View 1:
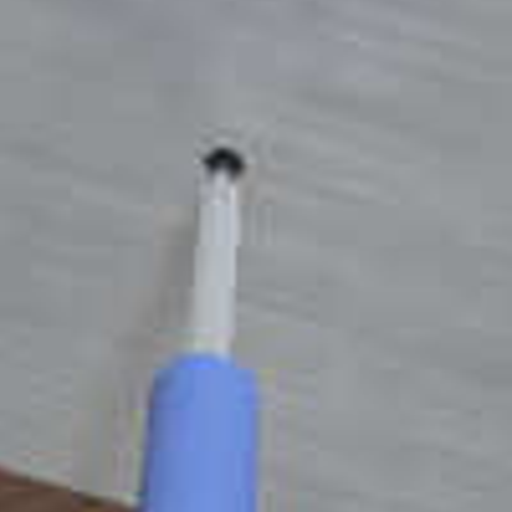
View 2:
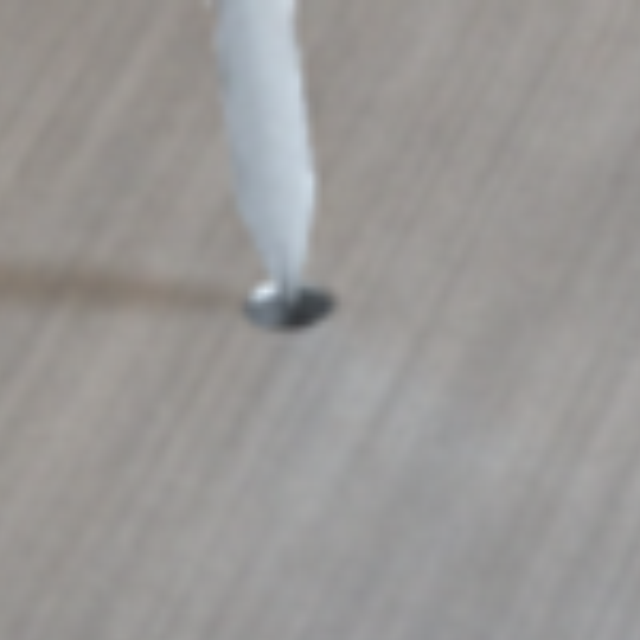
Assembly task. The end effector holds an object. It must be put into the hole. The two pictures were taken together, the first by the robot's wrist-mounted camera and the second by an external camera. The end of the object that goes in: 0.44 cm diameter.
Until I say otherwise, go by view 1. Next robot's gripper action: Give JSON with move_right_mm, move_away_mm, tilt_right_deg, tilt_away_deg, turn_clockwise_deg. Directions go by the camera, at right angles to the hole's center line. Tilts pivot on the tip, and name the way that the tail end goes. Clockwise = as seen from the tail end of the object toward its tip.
{"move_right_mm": 0.0, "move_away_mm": 0.0, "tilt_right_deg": 0, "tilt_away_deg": 0, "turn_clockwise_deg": 0}
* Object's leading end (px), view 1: (222, 168)
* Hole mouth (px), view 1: (222, 167)
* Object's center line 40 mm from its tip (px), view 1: (204, 409)
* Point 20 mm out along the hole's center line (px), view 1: (214, 274)
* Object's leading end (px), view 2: (289, 303)
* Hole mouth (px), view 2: (290, 306)
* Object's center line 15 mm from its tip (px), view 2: (257, 58)
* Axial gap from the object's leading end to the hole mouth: 0.2 mm
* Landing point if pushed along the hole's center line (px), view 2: (289, 306)
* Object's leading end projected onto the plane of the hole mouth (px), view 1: (222, 167)
